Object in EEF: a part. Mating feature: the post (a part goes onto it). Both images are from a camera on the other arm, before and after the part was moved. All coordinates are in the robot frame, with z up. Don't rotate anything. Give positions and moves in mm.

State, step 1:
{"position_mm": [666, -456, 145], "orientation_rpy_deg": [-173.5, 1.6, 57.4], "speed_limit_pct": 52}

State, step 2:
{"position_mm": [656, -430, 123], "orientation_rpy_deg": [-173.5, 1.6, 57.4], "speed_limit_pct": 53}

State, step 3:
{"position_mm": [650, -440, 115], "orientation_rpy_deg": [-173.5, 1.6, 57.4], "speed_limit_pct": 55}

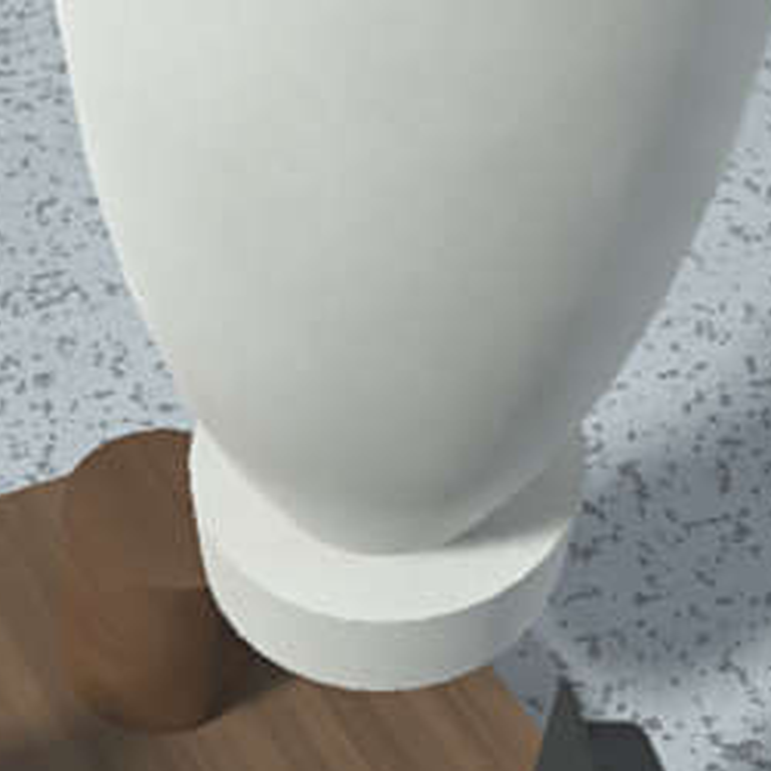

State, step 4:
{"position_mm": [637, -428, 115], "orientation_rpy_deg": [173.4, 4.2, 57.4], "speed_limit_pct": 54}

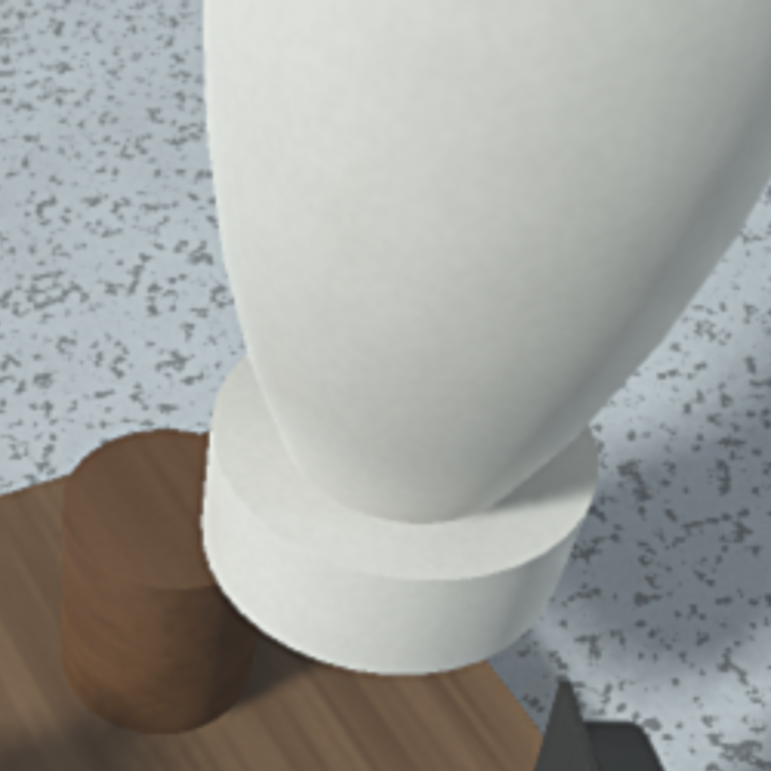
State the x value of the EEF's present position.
637
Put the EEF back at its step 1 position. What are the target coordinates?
[666, -456, 145]
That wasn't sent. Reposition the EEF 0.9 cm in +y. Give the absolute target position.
[637, -419, 115]
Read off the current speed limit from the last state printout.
54%
